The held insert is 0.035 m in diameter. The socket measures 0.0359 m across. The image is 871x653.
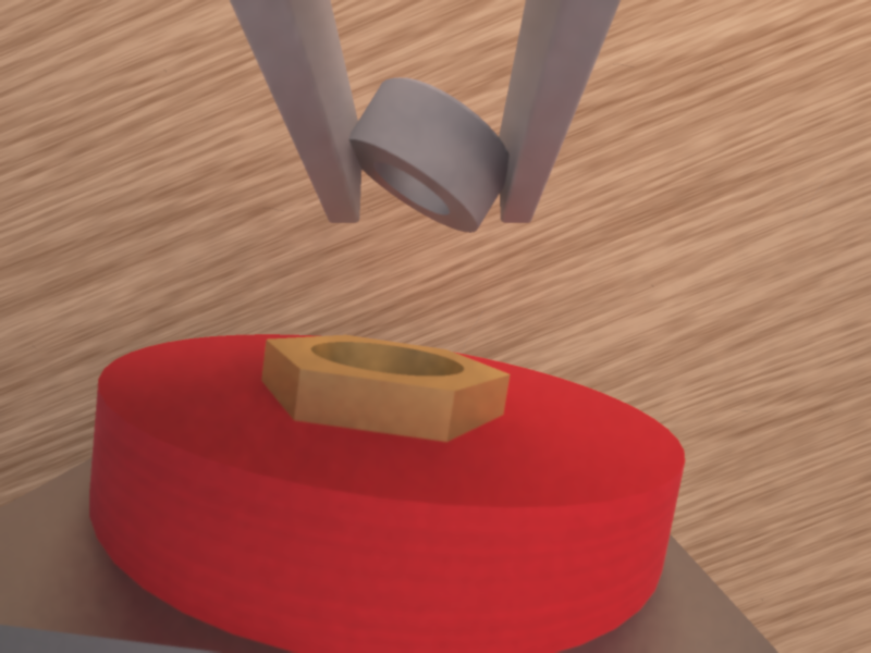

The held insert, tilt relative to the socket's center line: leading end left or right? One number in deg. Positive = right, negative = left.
-23

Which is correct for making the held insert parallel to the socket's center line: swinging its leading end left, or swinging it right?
right

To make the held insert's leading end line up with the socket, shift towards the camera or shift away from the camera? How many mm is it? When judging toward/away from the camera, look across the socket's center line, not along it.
0.1 mm away

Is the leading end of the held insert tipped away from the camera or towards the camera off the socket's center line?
towards

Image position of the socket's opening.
(388, 357)

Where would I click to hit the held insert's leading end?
(411, 189)

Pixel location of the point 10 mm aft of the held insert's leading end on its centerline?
(434, 152)

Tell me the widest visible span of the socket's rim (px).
154

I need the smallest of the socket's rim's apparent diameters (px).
28

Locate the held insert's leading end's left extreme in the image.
(345, 147)

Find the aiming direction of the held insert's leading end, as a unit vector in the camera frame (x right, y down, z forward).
[-0.52, 0.85, -0.02]

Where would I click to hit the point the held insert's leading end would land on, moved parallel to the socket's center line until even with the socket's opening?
(388, 357)

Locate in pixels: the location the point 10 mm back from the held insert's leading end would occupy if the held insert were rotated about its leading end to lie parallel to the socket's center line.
(417, 144)
